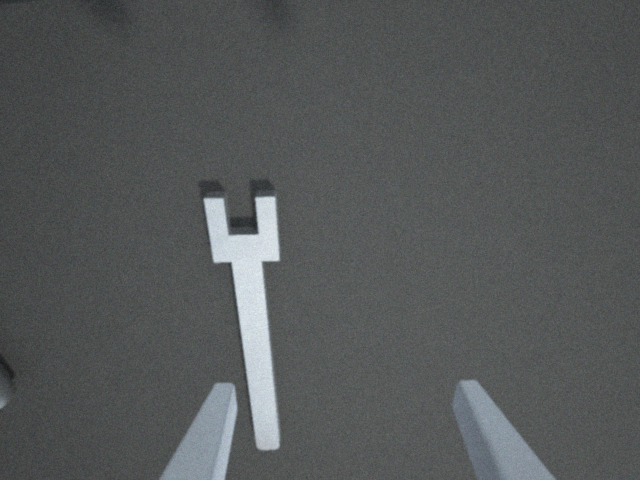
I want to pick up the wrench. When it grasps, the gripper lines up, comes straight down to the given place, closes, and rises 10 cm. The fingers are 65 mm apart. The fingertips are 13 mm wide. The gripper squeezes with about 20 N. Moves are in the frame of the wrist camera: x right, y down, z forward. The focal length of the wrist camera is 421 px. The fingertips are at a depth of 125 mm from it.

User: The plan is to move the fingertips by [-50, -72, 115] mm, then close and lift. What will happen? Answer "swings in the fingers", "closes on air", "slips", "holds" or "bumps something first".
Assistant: swings in the fingers

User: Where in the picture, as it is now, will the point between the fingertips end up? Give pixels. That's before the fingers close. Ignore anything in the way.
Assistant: [245, 194]
